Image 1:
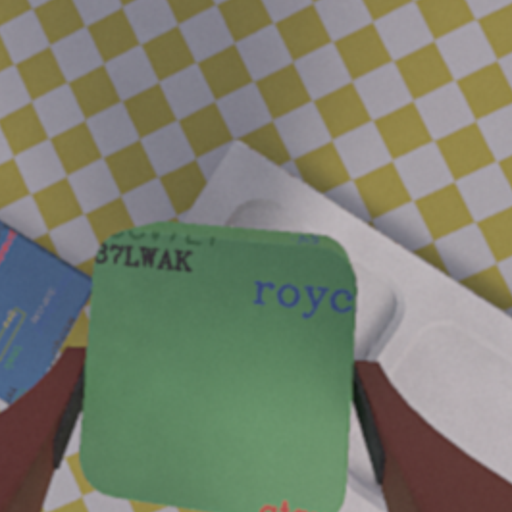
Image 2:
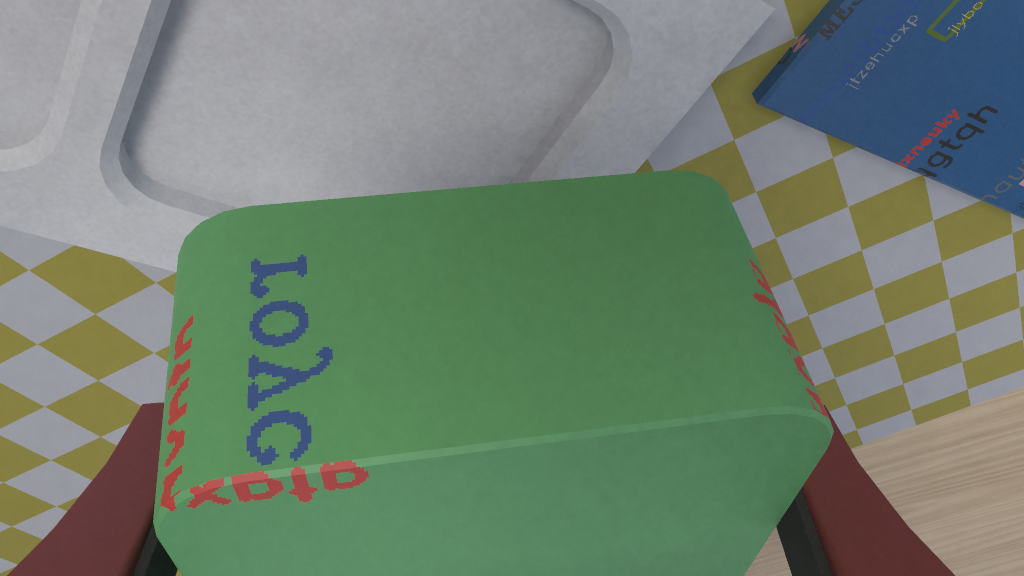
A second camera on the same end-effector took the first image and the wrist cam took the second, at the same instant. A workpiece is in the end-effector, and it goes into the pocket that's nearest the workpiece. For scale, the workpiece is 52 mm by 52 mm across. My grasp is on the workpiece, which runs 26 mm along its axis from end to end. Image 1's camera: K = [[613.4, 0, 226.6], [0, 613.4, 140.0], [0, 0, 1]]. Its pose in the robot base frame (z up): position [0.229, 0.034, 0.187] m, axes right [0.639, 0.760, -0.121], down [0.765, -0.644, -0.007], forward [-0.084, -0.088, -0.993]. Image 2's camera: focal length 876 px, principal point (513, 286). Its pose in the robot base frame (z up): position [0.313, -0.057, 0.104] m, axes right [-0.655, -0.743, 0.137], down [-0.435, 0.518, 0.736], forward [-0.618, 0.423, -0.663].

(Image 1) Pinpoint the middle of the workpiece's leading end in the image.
(233, 338)

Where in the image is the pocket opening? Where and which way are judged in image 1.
(279, 321)

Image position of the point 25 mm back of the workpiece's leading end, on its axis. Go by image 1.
(215, 372)

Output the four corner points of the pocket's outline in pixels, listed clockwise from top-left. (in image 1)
(252, 194), (409, 297), (307, 450), (155, 343)

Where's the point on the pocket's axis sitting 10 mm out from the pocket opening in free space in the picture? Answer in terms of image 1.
(278, 331)

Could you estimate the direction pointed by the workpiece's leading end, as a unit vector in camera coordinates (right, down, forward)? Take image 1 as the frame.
[0.15, 0.06, 0.99]

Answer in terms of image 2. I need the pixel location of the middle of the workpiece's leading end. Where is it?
(465, 353)

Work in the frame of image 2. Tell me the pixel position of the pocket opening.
(364, 121)

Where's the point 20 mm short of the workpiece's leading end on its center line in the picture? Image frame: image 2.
(493, 522)

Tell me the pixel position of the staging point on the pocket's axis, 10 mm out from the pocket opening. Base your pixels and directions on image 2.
(366, 170)

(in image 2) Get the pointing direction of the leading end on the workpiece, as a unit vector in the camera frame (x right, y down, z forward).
[-0.17, -0.77, 0.62]

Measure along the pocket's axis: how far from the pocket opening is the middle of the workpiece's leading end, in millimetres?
35.9 mm

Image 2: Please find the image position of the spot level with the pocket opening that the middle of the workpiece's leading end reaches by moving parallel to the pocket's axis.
(439, 148)

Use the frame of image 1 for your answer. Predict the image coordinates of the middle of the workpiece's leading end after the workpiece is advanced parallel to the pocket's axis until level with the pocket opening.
(247, 300)

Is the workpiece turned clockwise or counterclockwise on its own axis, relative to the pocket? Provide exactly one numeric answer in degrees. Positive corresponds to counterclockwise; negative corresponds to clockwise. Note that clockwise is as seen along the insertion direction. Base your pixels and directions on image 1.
29

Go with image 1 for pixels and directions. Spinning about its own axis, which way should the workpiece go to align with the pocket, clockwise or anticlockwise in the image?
It should go clockwise.

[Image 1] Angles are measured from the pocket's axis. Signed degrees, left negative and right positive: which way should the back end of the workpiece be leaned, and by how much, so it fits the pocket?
+2°

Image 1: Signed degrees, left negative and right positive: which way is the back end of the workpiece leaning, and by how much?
-2°

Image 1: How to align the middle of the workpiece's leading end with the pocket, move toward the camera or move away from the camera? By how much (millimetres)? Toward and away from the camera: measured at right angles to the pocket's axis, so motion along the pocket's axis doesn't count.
away, 3.6 mm

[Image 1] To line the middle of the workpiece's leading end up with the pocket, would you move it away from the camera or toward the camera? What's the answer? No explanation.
away

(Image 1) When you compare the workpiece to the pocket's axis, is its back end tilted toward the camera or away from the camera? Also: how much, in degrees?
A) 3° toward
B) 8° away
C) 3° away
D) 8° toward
A

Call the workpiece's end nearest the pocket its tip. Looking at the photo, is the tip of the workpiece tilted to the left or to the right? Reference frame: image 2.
To the left.

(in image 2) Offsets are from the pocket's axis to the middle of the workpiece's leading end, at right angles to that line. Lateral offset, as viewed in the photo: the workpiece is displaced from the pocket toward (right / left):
Right

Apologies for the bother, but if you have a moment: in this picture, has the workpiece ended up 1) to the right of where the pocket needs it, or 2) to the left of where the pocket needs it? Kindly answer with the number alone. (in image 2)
1
